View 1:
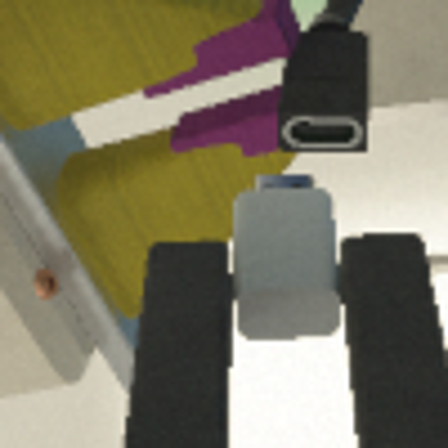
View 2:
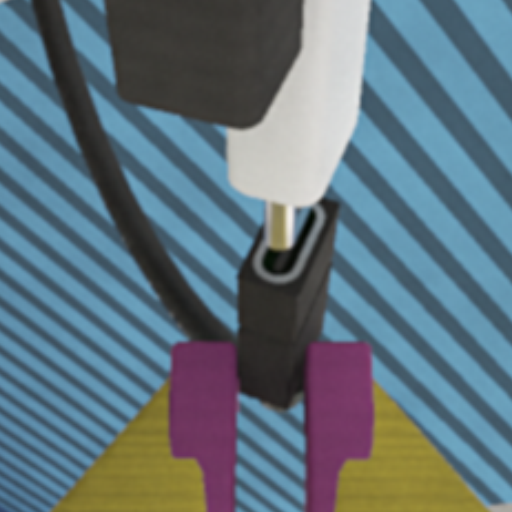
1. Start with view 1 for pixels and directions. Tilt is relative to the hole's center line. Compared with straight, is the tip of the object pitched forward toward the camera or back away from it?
The tip is pitched back away from the camera.

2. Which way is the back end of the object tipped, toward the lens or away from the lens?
Toward the lens

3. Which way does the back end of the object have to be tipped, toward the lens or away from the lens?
Away from the lens

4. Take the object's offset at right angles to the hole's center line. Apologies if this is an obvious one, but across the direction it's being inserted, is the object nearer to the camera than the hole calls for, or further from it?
further

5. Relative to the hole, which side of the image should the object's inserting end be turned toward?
Right

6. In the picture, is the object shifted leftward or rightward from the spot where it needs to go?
It's shifted leftward.

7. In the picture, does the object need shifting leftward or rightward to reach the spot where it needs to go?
It needs shifting rightward.

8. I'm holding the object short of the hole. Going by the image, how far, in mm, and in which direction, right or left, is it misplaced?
4.6 mm, left
